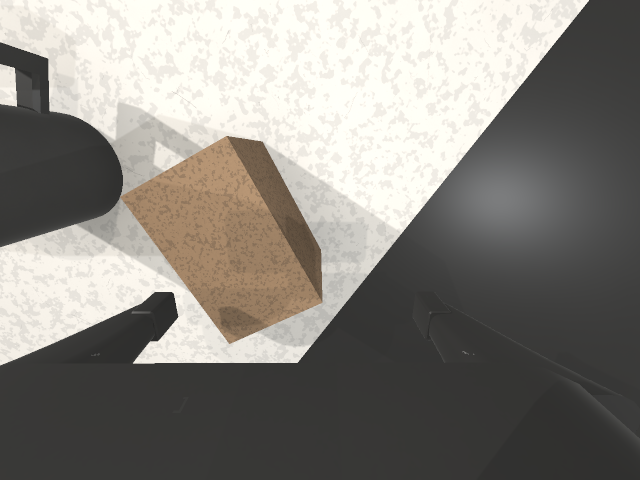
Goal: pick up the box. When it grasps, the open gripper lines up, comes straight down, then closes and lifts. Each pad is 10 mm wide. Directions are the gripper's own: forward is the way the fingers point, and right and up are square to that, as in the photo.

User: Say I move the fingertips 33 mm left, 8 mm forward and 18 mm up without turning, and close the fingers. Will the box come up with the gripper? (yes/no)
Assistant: no

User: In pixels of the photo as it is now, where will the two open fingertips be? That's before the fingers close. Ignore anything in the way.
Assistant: (102, 259) and (336, 259)

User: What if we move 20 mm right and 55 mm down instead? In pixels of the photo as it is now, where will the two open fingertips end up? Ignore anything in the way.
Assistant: (235, 401) and (440, 400)

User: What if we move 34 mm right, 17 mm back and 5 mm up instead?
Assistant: (244, 318) and (522, 317)

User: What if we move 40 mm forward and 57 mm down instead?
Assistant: (222, 348) and (382, 348)
